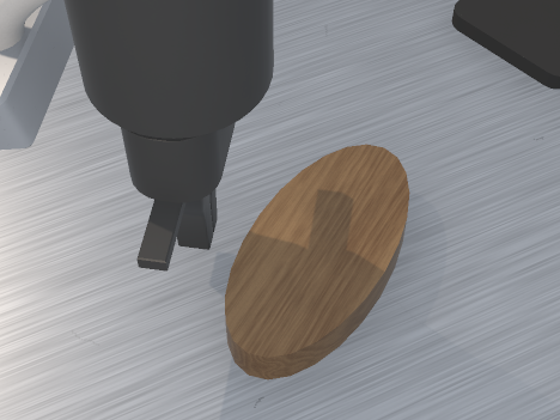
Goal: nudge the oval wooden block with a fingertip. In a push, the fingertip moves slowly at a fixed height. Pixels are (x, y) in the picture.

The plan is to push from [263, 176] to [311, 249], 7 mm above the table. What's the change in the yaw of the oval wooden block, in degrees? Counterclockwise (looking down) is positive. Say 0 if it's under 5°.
0
